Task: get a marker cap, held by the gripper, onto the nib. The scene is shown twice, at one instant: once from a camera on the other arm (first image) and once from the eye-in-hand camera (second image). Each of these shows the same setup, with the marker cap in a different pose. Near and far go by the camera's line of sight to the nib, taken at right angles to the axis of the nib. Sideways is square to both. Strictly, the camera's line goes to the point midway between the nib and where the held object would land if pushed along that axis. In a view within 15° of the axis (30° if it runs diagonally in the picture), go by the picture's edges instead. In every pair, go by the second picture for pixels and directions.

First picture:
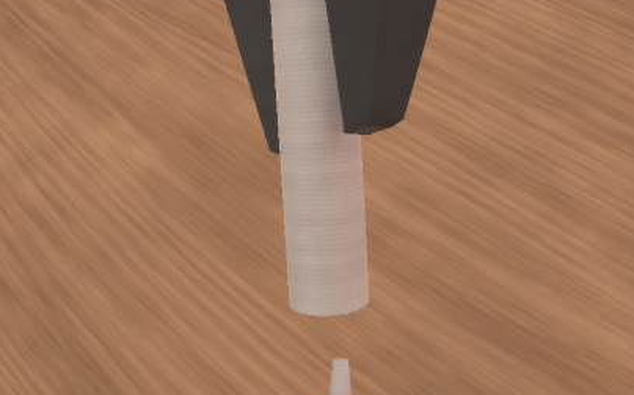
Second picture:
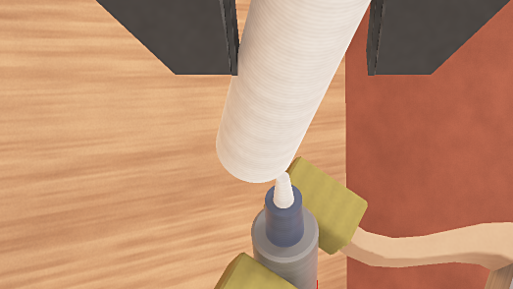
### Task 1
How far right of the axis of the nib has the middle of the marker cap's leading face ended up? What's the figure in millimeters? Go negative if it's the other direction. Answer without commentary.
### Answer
-4
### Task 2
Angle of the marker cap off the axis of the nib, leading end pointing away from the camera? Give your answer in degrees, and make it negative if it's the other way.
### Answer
+11
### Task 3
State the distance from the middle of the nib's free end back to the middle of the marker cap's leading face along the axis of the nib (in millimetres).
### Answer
8 mm

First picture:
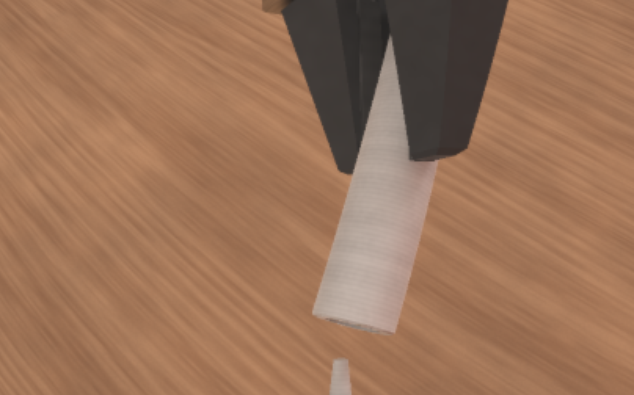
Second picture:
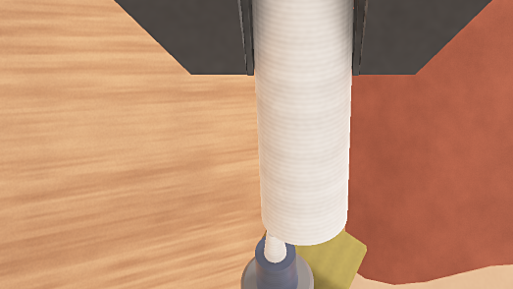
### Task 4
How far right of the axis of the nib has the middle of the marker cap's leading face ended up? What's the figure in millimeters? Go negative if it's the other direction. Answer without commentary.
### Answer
+4
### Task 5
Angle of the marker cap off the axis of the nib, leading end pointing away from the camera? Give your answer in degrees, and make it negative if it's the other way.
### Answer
-19
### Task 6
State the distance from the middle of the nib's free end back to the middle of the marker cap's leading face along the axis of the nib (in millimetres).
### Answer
5 mm

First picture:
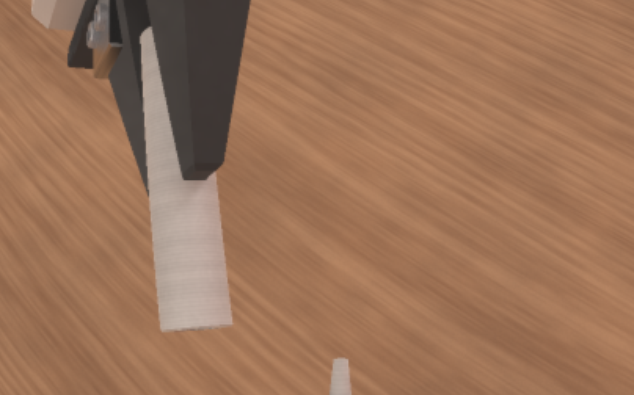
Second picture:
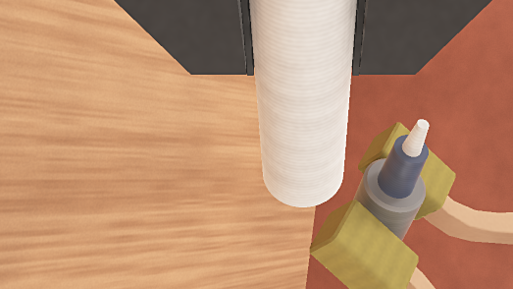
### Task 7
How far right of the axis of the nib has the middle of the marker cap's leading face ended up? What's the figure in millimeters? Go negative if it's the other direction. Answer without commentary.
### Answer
-14
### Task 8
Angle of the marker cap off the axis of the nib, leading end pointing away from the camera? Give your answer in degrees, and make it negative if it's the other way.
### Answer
+7
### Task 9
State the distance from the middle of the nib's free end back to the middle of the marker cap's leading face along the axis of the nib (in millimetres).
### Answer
3 mm

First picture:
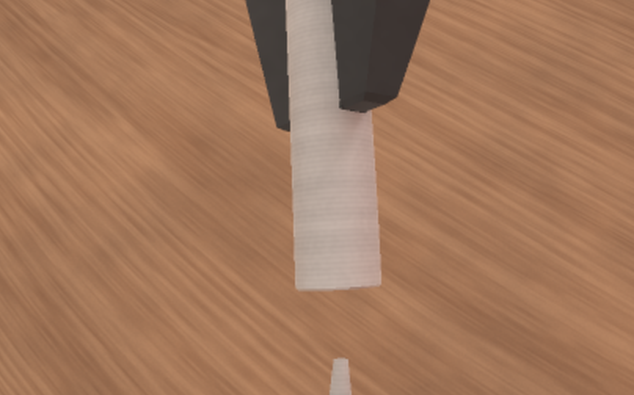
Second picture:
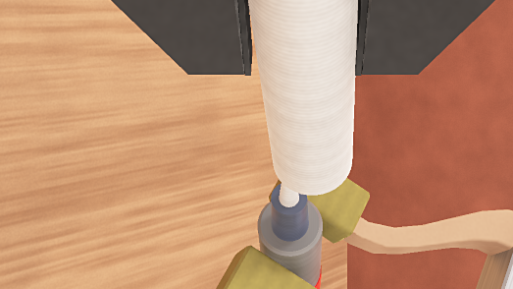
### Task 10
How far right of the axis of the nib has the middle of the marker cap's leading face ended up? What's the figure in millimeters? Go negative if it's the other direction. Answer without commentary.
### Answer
+4
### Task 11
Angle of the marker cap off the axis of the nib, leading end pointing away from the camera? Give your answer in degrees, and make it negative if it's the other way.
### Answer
+1
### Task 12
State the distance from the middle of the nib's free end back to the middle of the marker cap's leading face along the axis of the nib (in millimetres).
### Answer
11 mm
